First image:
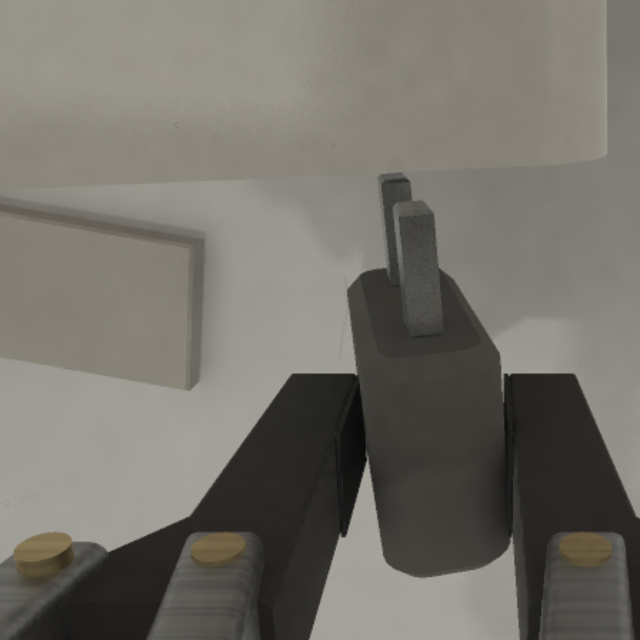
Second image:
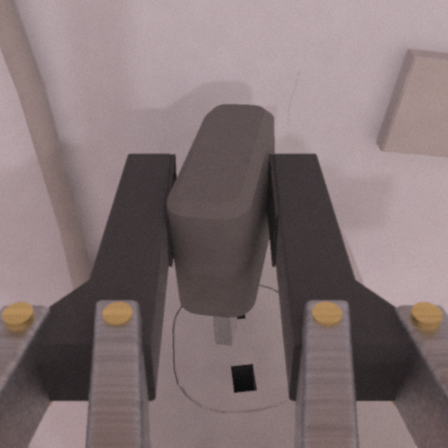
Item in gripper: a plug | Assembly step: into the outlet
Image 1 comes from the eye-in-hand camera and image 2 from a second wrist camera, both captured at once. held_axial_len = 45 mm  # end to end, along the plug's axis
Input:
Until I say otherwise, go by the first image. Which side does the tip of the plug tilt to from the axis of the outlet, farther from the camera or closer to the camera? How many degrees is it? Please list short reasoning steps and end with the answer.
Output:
Tip at (401,189)
30 mm back along its center line: (422,404)
If it were straight, that would be at (421,406)
The difference has a component of 2.0 px farther from the camera
At about 2.85 px/mm, that's 2.0 / 2.85 = 0.7 mm
Its tail end leans asin(0.7 / 30) = 1° that way, so its tip points closer to the camera
=> 1 deg closer
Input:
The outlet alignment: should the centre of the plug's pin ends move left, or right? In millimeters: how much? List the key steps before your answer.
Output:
Tip at (401,189), outlet at (388,132)
Gap along the axis ≈ 7.6 mm
Pushed straight in, it lands at (396,127)
Its miss has a component of 8.6 px right
Scale that way ≈ 8.37 px/mm
Offset = 8.6 / 8.37 = 1.0 mm
=> 1.0 mm left
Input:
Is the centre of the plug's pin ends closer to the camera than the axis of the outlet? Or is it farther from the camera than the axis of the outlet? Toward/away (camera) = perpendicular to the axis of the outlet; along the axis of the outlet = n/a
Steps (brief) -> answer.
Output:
The first image: tip at (401,189), outlet at (388,132)
The second image: tip at (235,302), outlet at (238,341)
Let g be the gap along the axis, d the offset away from the first image's camera, and s the offset to the right in the first image
s ≈ 1.0 mm
In the first image it looks 7.0 mm out along the axis: 1.0 g - 0.09 d = 7.0
In the second image it looks 9.3 mm out along the axis: 0.65 g + 0.75 d + 0.1 s = 9.3
Solving: g = 7.5 mm, d = 5.8 mm
=> farther
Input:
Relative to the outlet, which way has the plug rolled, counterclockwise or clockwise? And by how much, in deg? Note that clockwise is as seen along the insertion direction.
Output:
16 deg clockwise
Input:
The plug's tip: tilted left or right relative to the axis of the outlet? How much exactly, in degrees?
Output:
0 deg
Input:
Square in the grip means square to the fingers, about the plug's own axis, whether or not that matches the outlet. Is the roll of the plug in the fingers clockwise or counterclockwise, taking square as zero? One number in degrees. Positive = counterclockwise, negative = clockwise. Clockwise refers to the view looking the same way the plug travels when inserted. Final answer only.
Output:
-11
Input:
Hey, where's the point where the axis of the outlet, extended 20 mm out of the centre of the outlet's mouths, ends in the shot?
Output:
(403,296)
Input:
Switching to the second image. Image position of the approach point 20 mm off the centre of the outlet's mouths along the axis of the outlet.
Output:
(234,283)
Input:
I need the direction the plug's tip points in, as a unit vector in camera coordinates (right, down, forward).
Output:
[0.06, 0.82, 0.57]
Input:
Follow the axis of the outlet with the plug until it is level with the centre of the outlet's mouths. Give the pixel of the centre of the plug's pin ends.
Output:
(236,323)
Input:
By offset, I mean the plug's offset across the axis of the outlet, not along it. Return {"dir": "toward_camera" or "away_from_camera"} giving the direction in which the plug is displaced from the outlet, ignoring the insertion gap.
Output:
{"dir": "away_from_camera"}
